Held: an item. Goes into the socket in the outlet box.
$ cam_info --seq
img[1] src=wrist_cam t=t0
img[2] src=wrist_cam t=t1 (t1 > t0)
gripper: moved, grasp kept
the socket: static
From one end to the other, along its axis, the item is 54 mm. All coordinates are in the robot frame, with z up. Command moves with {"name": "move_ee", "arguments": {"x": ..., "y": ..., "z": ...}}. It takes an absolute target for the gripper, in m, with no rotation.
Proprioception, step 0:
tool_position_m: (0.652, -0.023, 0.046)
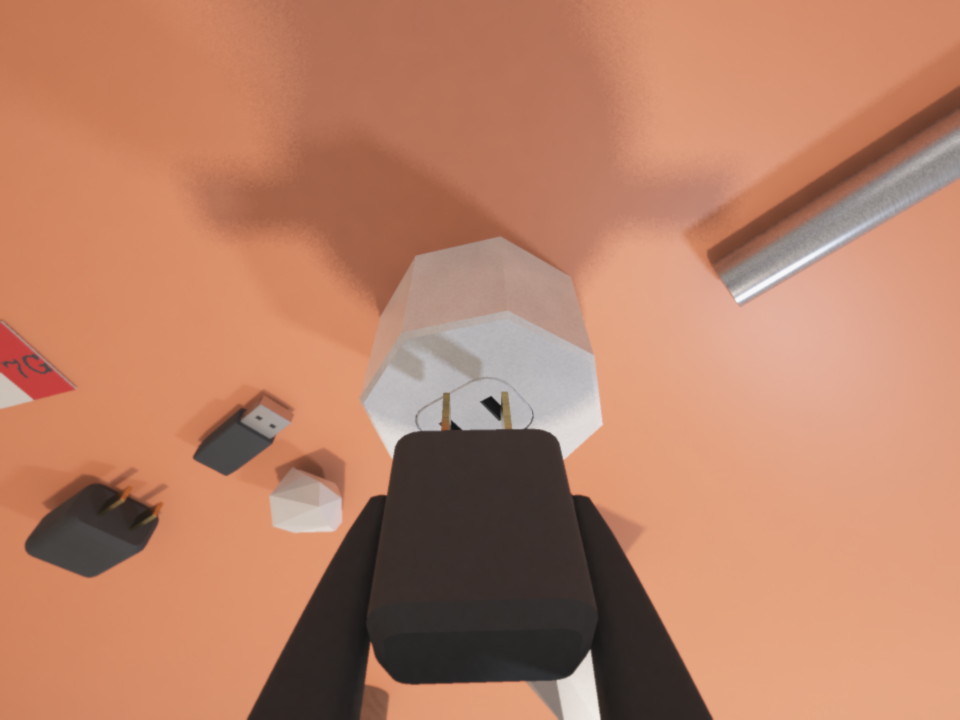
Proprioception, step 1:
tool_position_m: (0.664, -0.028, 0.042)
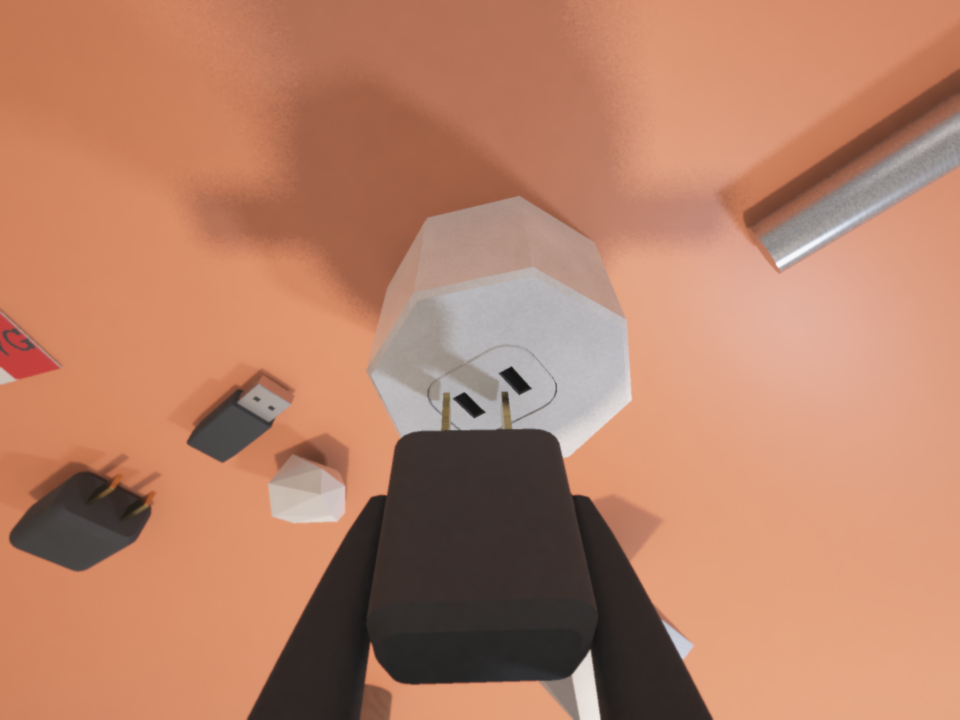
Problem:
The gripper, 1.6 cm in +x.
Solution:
{"name": "move_ee", "arguments": {"x": 0.680, "y": -0.028, "z": 0.042}}

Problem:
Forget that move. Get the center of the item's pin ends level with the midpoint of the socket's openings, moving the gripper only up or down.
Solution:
{"name": "move_ee", "arguments": {"x": 0.664, "y": -0.028, "z": 0.040}}
